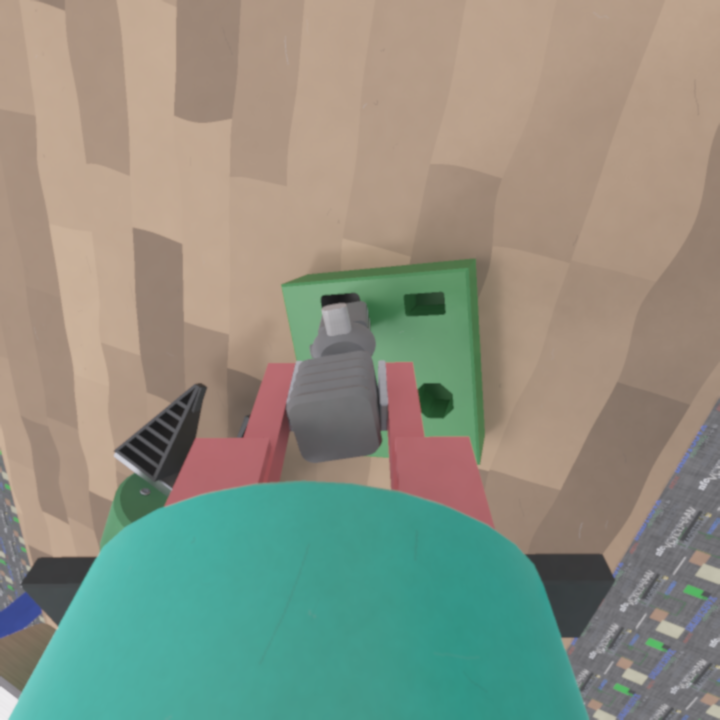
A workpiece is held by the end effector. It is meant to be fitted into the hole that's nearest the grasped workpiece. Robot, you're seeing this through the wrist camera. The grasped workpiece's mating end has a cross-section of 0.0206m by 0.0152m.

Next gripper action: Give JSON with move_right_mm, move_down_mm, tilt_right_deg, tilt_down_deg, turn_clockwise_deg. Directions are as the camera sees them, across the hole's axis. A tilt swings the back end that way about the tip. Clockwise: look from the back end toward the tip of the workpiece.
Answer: {"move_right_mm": -5.1, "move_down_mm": -2.5, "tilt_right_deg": -19, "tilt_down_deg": -5, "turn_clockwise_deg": 1}
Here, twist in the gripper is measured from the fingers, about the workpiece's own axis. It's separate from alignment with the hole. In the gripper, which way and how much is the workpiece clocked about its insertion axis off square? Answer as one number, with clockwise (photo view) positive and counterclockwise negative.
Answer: -9.9°
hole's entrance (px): [341, 309]
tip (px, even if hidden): [347, 318]
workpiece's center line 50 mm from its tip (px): [341, 369]
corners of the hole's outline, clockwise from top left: [319, 295], [359, 292], [363, 323], [324, 325]
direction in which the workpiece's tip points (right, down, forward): [0.00, -0.45, 0.89]
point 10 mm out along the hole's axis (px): [333, 314]
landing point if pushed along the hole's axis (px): [351, 315]
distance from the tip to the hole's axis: 5.6 mm
